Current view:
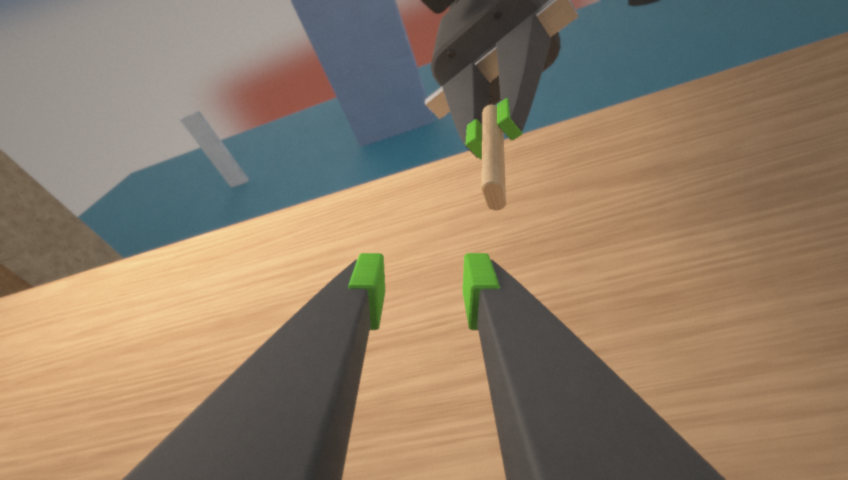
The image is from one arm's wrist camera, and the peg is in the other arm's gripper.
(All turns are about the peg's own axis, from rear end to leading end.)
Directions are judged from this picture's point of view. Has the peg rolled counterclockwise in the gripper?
No
